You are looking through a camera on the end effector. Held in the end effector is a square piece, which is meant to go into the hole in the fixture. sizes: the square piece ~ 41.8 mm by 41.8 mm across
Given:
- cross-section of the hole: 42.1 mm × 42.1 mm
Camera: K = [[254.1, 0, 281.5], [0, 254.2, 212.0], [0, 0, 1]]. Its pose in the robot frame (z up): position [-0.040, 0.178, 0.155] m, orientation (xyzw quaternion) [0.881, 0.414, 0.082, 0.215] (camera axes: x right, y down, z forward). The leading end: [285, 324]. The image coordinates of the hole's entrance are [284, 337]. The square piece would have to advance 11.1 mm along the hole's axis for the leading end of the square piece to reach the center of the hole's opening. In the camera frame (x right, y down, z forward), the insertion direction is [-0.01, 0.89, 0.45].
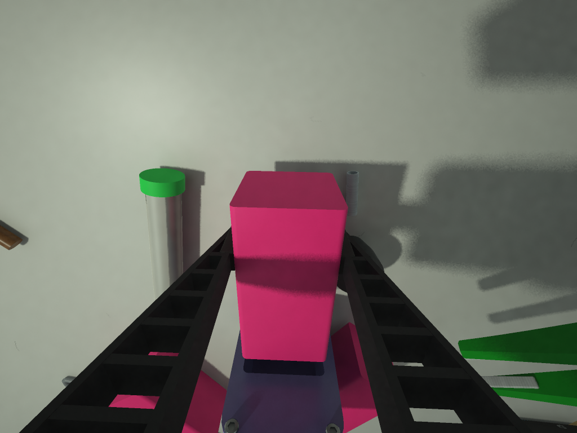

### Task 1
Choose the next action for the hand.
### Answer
It's lined up and straight, so slide it straight in.
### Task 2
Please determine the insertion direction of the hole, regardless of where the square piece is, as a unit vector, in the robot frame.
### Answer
[0.75, -0.66, 0.00]
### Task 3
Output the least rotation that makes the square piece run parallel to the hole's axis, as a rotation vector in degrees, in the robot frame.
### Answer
[0, 0, 0]
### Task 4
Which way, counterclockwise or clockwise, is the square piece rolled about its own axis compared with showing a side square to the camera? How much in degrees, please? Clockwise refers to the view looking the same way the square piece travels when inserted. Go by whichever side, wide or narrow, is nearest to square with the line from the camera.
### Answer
0°
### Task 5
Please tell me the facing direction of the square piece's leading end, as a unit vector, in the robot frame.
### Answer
[0.75, -0.66, 0.00]
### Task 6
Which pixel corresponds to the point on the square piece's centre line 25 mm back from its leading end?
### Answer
[285, 290]
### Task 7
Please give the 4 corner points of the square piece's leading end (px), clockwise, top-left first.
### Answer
[253, 295], [318, 298], [326, 362], [241, 358]
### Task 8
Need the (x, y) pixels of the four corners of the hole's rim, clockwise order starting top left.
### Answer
[253, 308], [317, 310], [325, 376], [242, 372]
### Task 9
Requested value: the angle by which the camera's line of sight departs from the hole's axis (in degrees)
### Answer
37
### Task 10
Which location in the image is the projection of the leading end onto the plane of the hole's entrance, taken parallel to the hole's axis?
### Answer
[284, 337]
